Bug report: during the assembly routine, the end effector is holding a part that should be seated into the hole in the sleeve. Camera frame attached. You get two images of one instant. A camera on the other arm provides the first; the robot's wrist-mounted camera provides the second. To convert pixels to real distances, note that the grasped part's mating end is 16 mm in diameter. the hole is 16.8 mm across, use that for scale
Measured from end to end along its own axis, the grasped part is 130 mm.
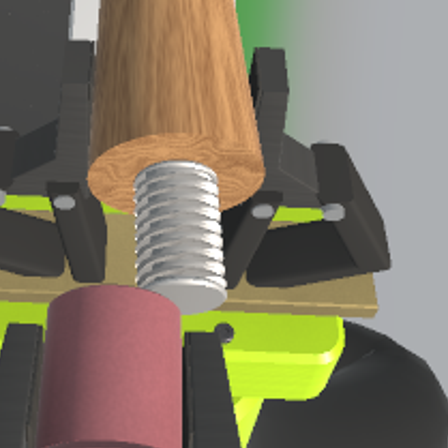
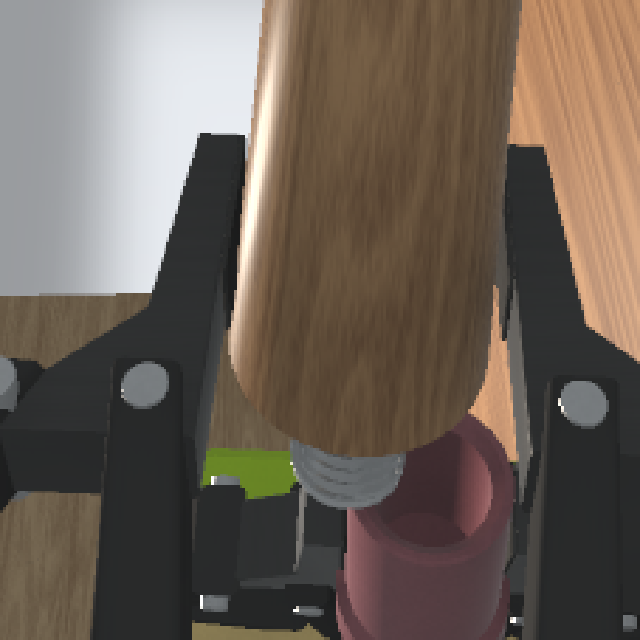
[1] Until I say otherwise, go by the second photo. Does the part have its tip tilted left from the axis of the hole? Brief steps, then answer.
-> Tip at (347, 456)
50 mm back along its center line: (374, 179)
If it were straight, that would be at (352, 198)
The difference has a component of 19.9 px right
At about 8.66 px/mm, that's 19.9 / 8.66 = 2.3 mm
Its tail end leans asin(2.3 / 50) = 3° that way, so its tip points left
So: yes
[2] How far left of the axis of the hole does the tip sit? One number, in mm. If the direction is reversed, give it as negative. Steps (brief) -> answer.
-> Tip at (347, 456), hole at (431, 477)
Gap along the axis ≈ 2.7 mm
Pushed straight in, it lands at (347, 468)
Its miss has a component of 84.2 px left
Scale that way ≈ 7.33 px/mm
Offset = 84.2 / 7.33 = 11.5 mm
So: +11.5
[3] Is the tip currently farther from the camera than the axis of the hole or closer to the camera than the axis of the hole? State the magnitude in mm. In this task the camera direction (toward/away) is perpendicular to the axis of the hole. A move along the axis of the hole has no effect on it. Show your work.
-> The second photo: tip at (347, 456), hole at (431, 477)
The first photo: tip at (182, 300), hole at (114, 313)
Let g be the gap along the axis, d the offset away from the second photo's camera, and s the offset to the right in the second photo
s ≈ -11.5 mm
In the second photo it looks 1.0 mm out along the axis: 0.51 g + 0.86 d + 0.05 s = 1.0
In the first photo it looks 2.7 mm out along the axis: 0.91 g + 0.41 d - 0.02 s = 2.7
Solving: g = 2.6 mm, d = 0.3 mm
So: farther, 0.3 mm
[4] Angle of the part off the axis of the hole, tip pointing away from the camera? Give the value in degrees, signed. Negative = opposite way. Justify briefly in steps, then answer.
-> If it were straight, the part would be seen about 31° from end-on
It's seen about 35° from end-on
Its tail end leans 35 - 31 = 4° farther from the camera, so its tip points closer to the camera
So: -4
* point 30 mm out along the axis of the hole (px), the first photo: (120, 165)
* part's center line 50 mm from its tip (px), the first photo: (169, 63)
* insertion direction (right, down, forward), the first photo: [-0.04, 0.78, -0.62]
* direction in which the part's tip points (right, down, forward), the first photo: [0.01, 0.82, -0.57]
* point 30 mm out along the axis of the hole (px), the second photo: (442, 335)
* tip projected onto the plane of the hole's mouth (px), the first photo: (182, 314)
